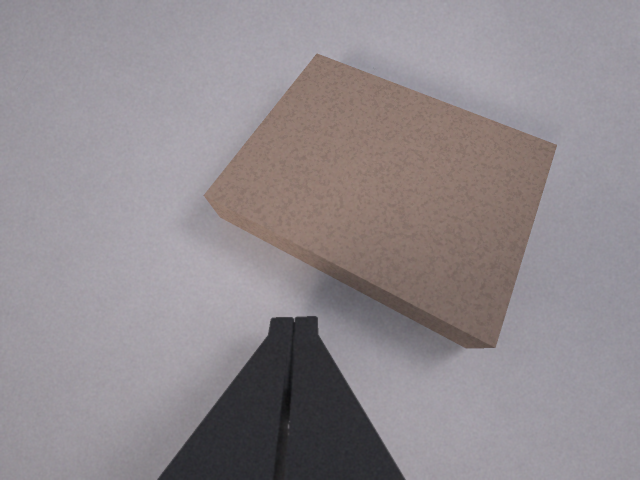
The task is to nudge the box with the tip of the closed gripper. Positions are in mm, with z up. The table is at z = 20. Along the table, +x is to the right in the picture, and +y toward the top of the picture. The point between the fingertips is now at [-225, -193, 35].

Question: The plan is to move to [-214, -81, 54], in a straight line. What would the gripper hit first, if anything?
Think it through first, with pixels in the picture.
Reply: Path of the gripper's tip: [295, 331] to [321, 87]
Height above the table: 15 mm to 34 mm
After 27 mm, a finger hits the box at [322, 257].
Answer: The box

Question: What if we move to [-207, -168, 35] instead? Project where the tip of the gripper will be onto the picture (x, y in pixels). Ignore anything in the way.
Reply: [336, 273]

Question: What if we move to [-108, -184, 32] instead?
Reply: [567, 309]
